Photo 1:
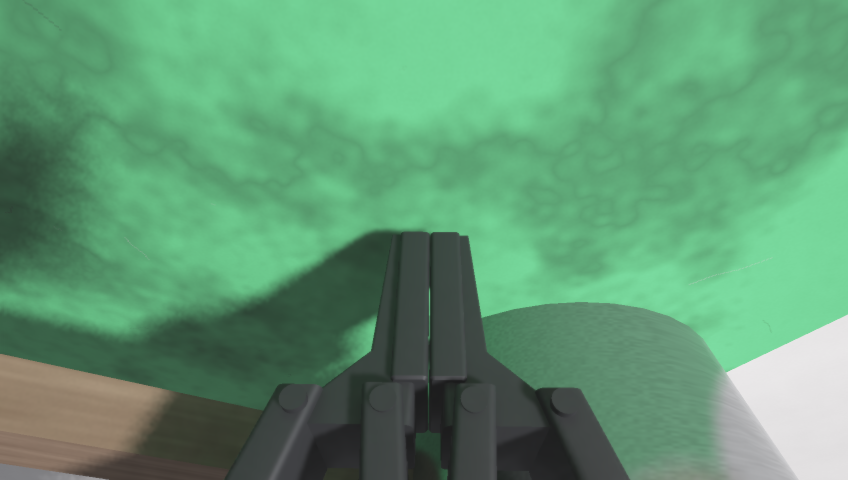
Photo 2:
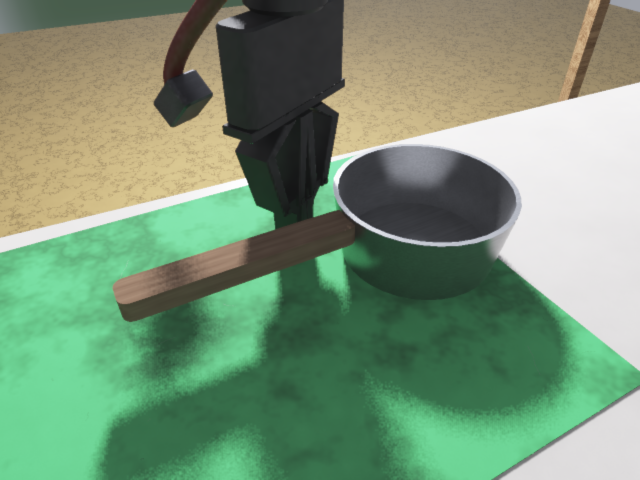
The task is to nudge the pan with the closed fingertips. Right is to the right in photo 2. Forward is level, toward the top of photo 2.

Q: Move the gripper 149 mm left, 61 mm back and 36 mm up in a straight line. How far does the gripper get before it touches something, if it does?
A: All the way
